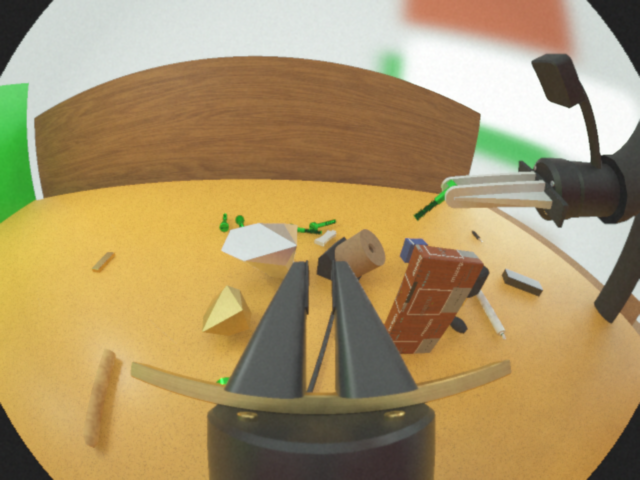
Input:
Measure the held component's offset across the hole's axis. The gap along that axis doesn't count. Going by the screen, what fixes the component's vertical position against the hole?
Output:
Bring it lower

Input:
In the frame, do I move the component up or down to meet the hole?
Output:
down

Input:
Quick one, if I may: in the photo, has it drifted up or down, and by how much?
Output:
Up, 4 mm

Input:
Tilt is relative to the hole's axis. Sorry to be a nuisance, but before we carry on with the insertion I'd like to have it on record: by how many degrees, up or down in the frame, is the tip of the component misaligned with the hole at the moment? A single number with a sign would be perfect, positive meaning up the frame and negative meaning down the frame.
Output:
-6°

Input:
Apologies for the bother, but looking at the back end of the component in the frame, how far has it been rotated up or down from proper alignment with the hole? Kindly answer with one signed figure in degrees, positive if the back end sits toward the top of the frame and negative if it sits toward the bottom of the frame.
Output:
+6°

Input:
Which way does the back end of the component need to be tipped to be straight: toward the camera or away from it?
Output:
The back end needs to be tipped toward the camera.

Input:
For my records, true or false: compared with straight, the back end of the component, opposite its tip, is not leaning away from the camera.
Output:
False

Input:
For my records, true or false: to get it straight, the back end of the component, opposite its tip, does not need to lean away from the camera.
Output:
True
